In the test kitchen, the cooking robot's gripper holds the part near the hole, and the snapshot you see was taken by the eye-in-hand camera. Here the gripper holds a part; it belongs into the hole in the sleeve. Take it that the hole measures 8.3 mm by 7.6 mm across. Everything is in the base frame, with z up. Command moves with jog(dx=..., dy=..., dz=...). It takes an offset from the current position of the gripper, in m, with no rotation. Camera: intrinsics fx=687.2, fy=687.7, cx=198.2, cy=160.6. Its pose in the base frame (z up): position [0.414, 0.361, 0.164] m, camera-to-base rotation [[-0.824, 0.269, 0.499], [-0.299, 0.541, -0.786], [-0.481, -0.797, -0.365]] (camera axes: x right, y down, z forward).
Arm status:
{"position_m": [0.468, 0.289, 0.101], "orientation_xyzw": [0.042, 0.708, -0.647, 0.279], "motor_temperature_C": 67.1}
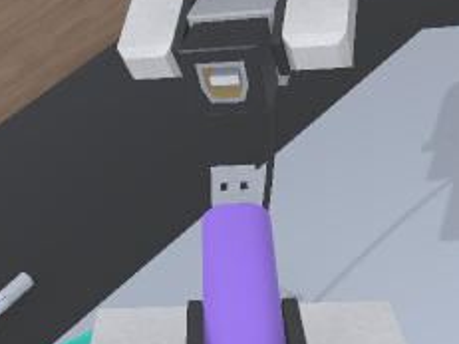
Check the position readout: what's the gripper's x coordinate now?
0.468 m
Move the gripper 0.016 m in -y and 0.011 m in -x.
jog(dx=-0.011, dy=-0.016, dz=0.000)
